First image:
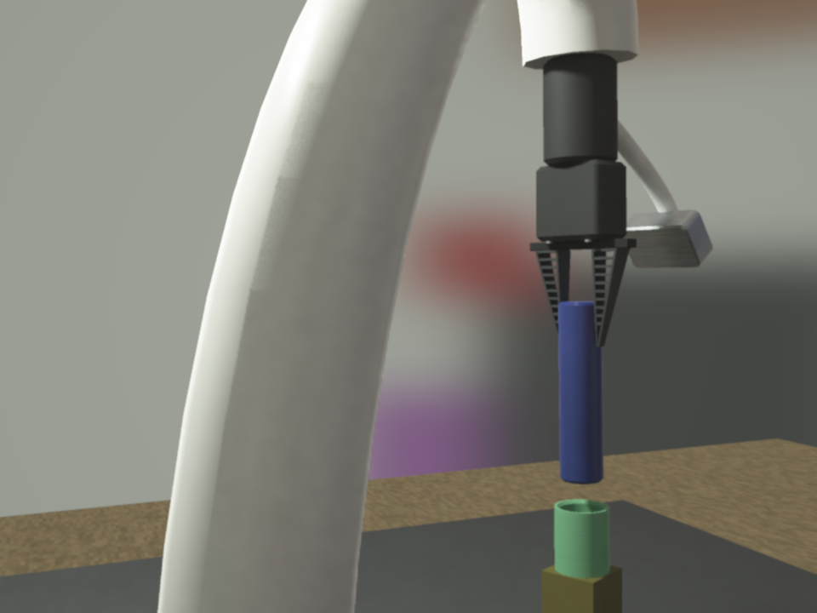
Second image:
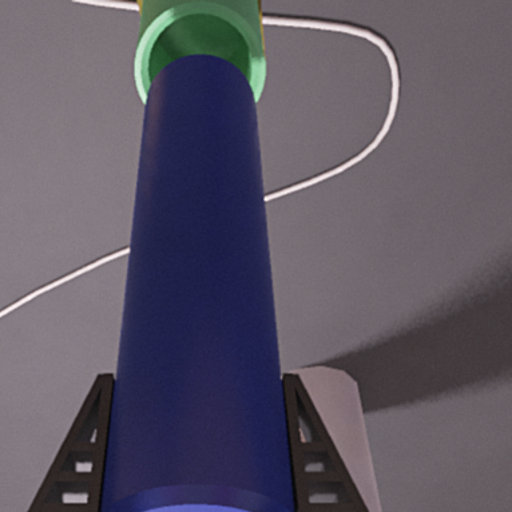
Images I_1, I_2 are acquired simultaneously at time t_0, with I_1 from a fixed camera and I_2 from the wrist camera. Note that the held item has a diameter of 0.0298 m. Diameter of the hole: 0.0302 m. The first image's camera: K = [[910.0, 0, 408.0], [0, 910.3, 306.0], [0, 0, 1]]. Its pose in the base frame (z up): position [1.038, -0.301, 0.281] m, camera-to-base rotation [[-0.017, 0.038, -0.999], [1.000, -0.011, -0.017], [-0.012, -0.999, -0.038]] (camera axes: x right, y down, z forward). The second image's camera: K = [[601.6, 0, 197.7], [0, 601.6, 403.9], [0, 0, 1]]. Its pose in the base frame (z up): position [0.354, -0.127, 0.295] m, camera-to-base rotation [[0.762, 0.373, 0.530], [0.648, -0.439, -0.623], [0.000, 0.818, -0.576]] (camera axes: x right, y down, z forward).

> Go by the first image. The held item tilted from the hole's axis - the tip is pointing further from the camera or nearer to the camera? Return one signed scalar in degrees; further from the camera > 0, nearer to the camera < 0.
0
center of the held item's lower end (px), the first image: (581, 480)
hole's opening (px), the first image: (581, 506)
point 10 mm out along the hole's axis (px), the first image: (581, 491)
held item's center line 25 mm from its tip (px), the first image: (581, 444)
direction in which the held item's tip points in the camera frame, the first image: [0.01, 1.00, 0.03]
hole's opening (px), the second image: (200, 74)
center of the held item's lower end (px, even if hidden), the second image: (200, 108)
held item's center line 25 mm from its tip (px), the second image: (200, 162)
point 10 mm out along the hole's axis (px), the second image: (200, 92)
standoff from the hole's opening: 18.2 mm
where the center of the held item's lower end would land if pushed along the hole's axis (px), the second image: (200, 74)
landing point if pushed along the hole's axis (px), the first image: (581, 506)

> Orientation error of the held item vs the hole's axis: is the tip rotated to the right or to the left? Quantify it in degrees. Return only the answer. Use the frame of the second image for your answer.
0°

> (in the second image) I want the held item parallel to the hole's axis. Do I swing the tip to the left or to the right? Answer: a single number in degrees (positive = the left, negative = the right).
0
